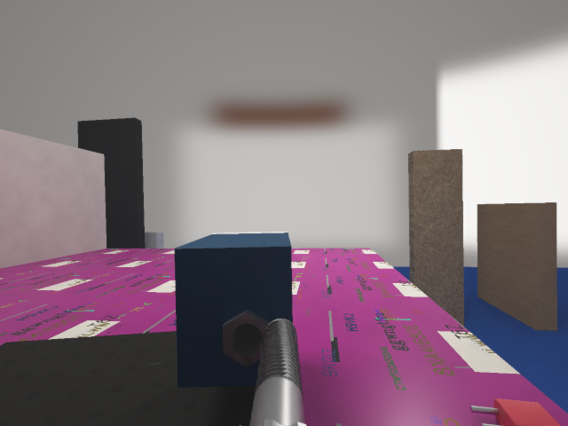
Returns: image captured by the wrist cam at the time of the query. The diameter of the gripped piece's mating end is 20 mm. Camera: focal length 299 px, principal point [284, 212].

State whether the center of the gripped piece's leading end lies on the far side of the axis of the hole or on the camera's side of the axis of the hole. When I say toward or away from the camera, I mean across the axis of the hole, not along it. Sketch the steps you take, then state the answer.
Leading end at [280, 333], hole at [246, 339]
Gap along the axis ≈ 7.6 mm
Pushed straight in, it lands at [280, 328]
Its miss has a component of 15.5 px towards the camera
Scale that way ≈ 1.56 px/mm
Offset = 15.5 / 1.56 = 9.9 mm
Final answer: camera's side
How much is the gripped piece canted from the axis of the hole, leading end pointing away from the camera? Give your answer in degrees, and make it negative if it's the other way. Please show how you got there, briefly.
If it were straight, the gripped piece would be seen about 23° from end-on
It's seen about 23° from end-on
Its rear end leans 23 - 23 = 0°
Final answer: 0
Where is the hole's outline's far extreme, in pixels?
[244, 355]
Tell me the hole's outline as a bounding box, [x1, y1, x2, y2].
[230, 323, 262, 355]
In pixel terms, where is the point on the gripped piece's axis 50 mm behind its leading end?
[279, 380]
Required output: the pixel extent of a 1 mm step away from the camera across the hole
1.6
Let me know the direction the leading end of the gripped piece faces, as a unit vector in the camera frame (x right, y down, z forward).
[0.00, -0.01, 1.00]
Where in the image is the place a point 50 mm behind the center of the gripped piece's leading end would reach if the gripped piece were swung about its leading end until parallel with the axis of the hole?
[280, 380]
